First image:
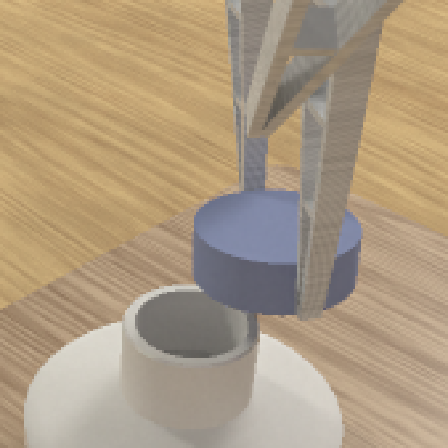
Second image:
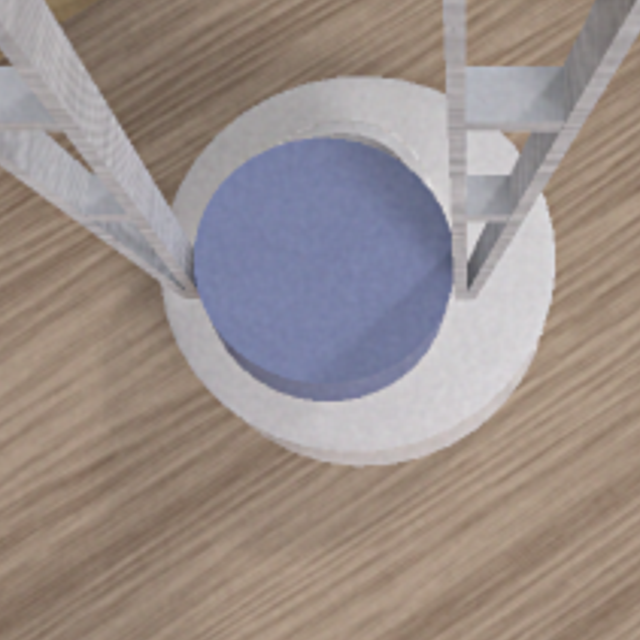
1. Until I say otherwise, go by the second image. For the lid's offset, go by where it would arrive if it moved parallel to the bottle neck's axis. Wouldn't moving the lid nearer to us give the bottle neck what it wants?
No
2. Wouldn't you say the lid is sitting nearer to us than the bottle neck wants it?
Yes
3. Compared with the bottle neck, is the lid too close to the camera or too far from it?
Too close
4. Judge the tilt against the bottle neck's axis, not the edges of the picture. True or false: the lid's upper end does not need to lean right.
true
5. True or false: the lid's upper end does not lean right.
false
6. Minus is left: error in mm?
-6.4 mm
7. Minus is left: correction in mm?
6.4 mm
